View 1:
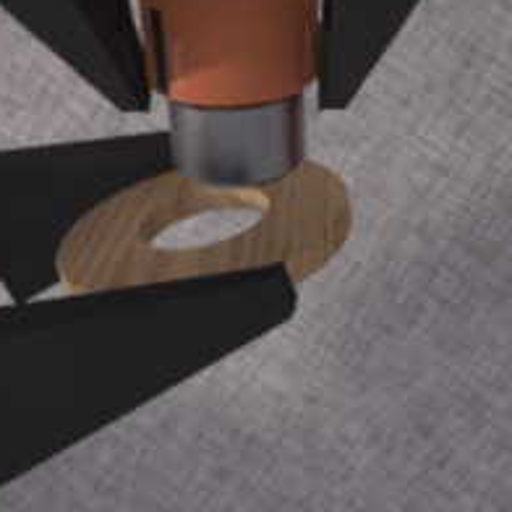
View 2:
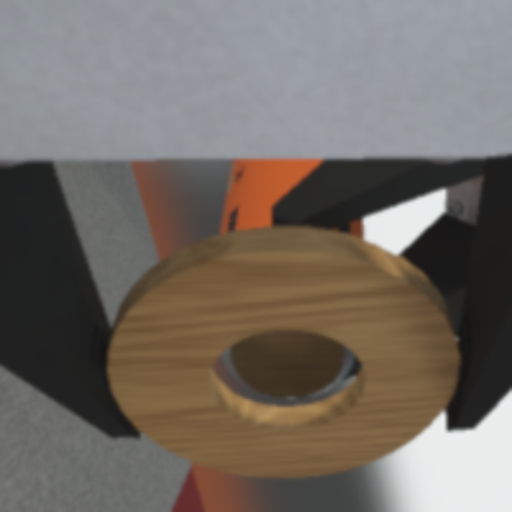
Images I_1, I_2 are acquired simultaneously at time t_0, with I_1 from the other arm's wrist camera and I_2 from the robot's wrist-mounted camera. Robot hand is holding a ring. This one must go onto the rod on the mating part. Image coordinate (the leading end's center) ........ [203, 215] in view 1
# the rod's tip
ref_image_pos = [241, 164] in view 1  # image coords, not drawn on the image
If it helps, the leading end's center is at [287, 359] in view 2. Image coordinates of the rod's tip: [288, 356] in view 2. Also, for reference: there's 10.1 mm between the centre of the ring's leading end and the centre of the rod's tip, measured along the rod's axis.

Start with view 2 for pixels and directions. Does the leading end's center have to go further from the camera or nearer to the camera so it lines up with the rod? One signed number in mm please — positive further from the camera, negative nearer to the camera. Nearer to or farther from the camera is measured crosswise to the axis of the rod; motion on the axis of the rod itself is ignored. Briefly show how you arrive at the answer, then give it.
View 2: leading end at [287, 359], rod at [288, 356]
View 1: leading end at [203, 215], rod at [241, 164]
Let g be the gap along the axis, d the offset away from view 2's camera, and s the offset to the right in view 2
s ≈ 0.0 mm
In view 2 it looks 0.5 mm out along the axis: 0.64 g + 0.76 d = 0.5
In view 1 it looks 9.2 mm out along the axis: 0.91 g + 0.42 s = 9.2
Solving: g = 10.1 mm, d = -7.9 mm
Answer: 7.9

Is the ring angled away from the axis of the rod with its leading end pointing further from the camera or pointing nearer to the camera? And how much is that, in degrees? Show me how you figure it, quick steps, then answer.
If it were straight, the ring would be seen about 40° from end-on
It's seen about 48° from end-on
Its back end leans 48 - 40 = 8° further from the camera, so its leading end points nearer to the camera
Answer: 8° nearer

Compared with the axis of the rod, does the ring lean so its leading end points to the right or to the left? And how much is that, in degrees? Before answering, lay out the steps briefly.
Leading end at [287, 359]
10 mm back along its center line: [289, 407]
If it were straight, that would be at [285, 401]
The difference has a component of 3.6 px to the right
At about 6.39 px/mm, that's 3.6 / 6.39 = 0.6 mm
Its back end leans asin(0.6 / 10) = 3° that way, so its leading end points to the left
Answer: 3° left

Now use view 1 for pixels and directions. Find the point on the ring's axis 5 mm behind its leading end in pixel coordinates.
[209, 238]

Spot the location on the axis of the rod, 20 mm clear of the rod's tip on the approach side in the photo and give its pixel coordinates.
[247, 257]

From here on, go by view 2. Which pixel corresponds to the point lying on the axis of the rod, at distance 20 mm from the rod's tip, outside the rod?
[284, 435]

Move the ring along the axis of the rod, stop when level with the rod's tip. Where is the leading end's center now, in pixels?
[289, 322]

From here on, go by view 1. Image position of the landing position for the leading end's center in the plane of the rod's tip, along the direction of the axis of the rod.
[198, 167]

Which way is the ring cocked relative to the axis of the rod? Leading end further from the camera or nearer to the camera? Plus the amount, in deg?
4° further

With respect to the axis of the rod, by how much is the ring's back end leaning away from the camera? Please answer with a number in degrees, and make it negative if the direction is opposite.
-4
